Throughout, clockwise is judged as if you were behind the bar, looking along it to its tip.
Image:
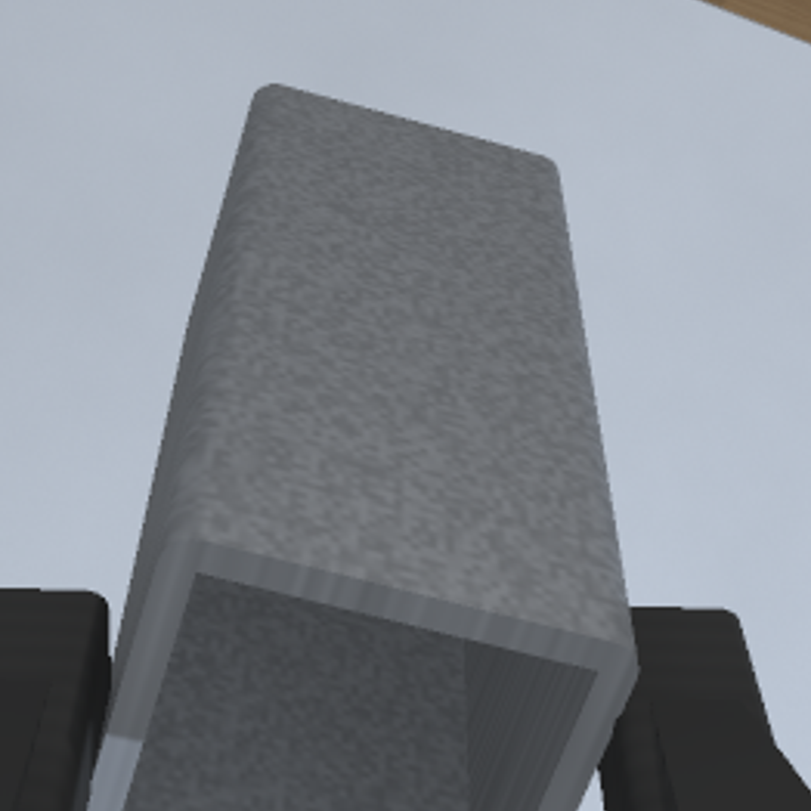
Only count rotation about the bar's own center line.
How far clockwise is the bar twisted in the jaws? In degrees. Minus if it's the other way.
15
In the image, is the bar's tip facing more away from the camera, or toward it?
Away
